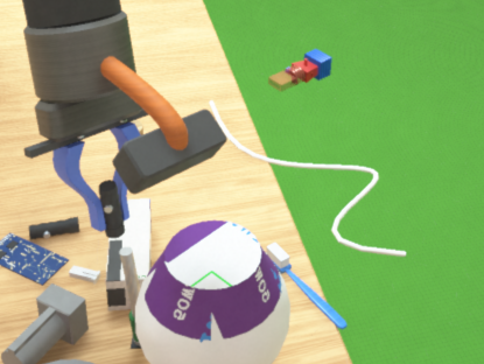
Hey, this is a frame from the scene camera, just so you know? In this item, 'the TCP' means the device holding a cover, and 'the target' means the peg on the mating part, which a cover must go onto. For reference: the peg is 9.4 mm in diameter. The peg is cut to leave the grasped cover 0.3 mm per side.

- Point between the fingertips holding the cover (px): (111, 224)
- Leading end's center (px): (115, 232)
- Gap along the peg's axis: 20 mm
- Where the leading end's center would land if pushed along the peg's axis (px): (119, 253)
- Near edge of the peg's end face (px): (126, 255)
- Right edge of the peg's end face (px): (132, 249)
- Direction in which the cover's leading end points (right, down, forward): [0.02, 0.87, 0.50]
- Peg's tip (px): (126, 251)
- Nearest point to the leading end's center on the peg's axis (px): (121, 229)
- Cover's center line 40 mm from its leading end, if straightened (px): (106, 187)
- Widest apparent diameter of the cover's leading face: 20 px
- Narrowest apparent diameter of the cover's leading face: 13 px
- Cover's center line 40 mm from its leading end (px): (107, 188)
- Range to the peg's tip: 63.3 cm
